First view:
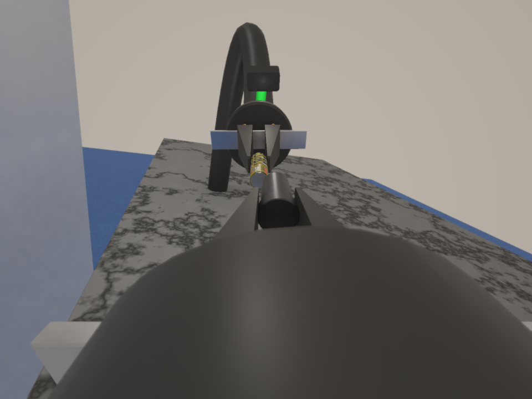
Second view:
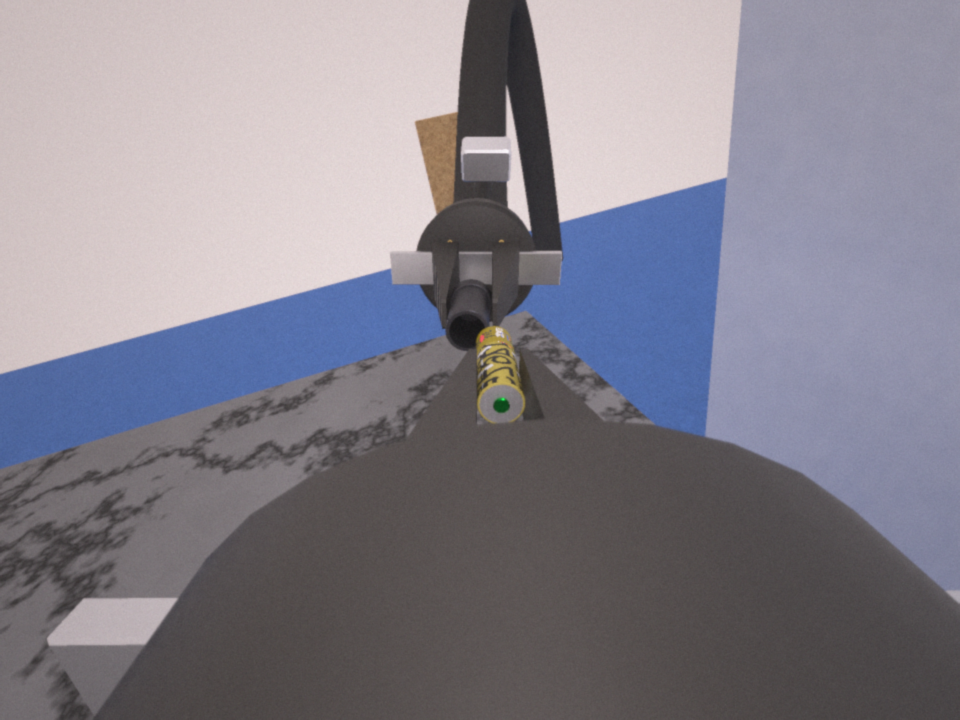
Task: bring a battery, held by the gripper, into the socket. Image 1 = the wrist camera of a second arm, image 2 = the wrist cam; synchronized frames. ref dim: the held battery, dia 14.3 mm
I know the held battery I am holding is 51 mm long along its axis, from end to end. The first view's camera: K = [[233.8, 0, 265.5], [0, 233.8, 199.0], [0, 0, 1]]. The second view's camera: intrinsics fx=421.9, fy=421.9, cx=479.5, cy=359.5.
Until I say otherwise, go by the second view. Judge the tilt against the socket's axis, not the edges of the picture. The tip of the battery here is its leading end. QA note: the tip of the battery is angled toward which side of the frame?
Left
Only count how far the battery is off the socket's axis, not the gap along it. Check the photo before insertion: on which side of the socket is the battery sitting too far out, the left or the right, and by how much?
The right, 11.3 mm
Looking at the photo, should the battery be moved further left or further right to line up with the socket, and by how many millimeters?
Further left, 11.3 mm
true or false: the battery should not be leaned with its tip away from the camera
true
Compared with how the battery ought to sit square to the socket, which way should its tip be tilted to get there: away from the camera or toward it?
Toward it
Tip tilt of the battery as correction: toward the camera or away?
As correction, the tip should be tilted 1.9° toward the camera.
